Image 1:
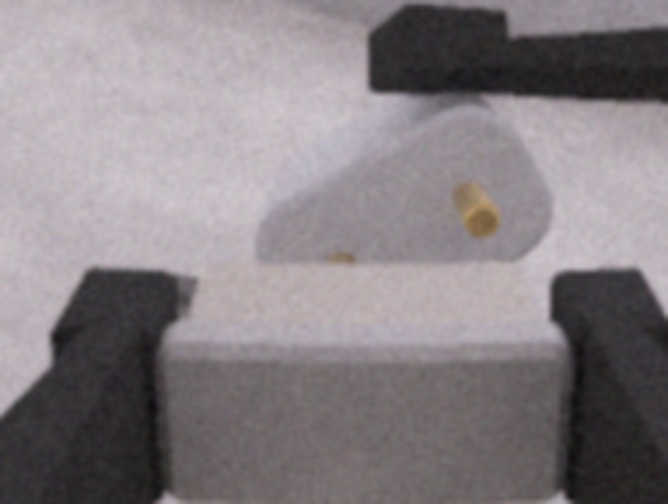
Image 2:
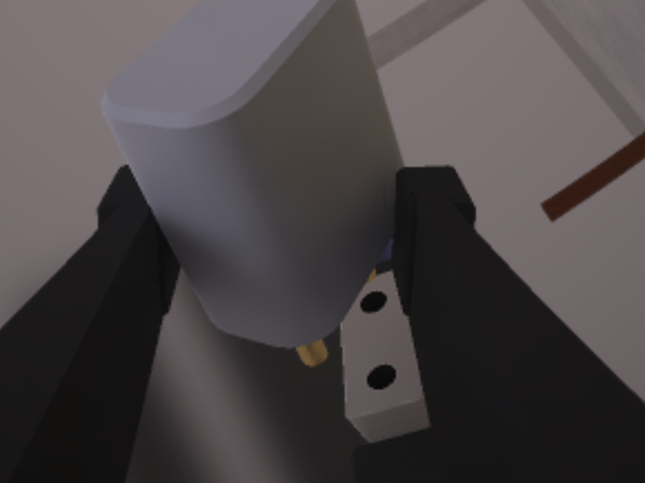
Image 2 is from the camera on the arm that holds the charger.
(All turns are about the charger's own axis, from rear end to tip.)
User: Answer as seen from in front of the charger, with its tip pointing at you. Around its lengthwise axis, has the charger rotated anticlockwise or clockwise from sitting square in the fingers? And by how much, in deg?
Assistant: 30 deg anticlockwise
